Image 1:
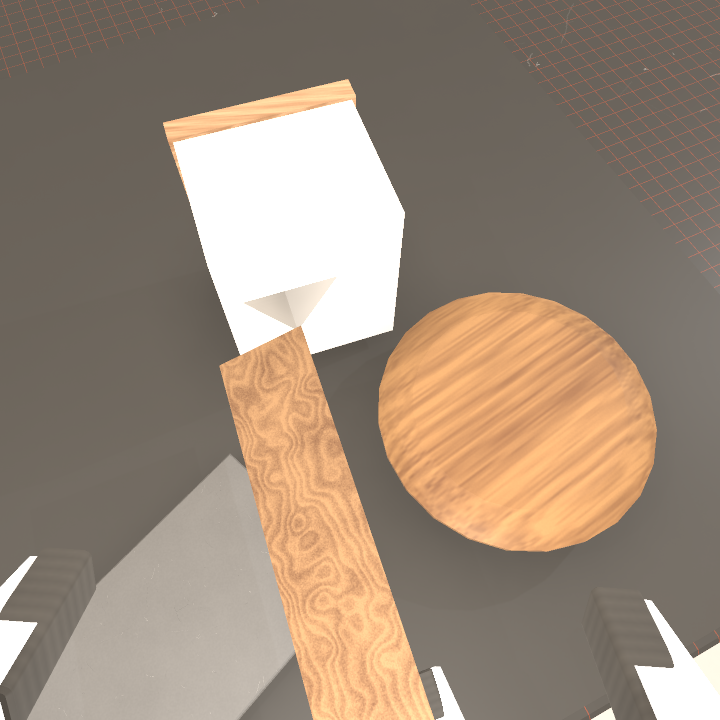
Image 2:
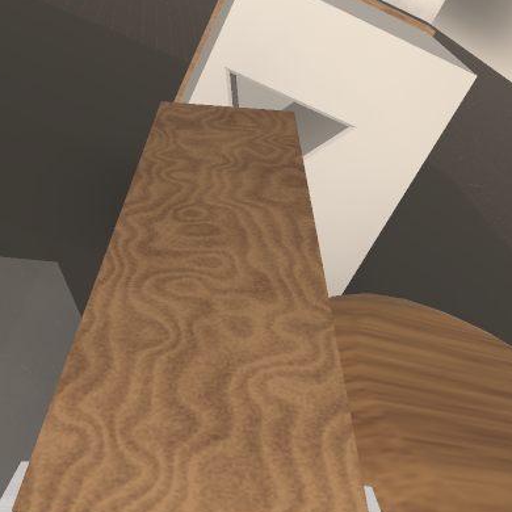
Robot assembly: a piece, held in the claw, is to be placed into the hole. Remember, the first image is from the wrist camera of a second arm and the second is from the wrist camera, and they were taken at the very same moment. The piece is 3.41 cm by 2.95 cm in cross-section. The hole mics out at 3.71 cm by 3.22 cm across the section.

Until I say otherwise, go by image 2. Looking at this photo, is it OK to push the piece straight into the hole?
Not yet. Turn the piece 21° clockwise, as seen from its tail end. Shift the piece 13.2 mm to the right and 3.6 mm further from the camera. Then push it straight in.
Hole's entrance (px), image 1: (293, 305)
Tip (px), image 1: (271, 354)
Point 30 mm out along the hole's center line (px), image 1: (316, 373)
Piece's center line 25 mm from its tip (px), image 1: (290, 414)
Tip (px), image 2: (224, 142)
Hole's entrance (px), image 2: (273, 134)
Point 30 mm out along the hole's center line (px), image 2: (277, 174)
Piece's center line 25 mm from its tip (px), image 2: (221, 179)
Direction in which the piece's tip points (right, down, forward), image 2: [0.04, -0.44, 0.90]
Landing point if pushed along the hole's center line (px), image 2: (226, 123)
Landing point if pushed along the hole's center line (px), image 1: (260, 319)

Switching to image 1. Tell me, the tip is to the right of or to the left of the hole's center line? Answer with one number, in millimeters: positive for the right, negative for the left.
-13.5

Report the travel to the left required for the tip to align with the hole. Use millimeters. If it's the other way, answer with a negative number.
-13.5
